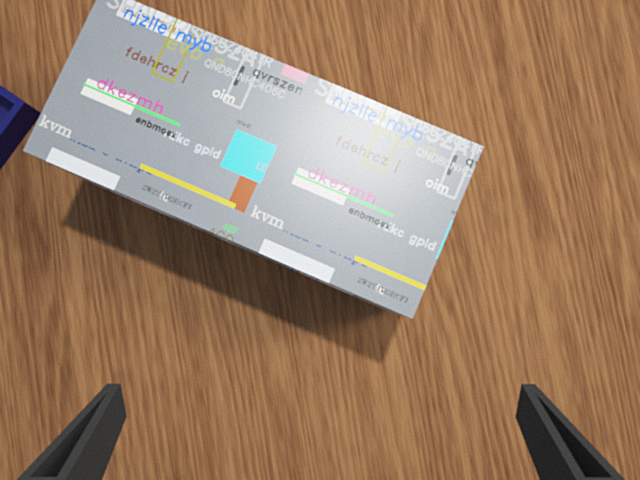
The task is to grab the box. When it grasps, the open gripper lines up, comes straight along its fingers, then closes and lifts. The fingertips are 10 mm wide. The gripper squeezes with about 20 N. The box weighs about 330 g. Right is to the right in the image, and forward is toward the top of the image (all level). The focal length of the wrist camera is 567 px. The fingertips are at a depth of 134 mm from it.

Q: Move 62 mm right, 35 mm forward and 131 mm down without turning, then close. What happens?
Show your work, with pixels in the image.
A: Open fingertips: [354, 271] and [552, 271]
Their height above the table: 66 mm
Way in: a finger hits the box at [356, 293].
Answer: A finger hits the box on the way in.

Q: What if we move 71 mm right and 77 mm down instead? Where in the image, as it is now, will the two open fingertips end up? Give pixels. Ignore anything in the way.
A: [385, 360] and [636, 360]

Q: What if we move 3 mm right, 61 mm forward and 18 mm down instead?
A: [162, 163] and [499, 163]

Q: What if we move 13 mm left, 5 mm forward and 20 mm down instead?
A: [102, 366] and [446, 366]
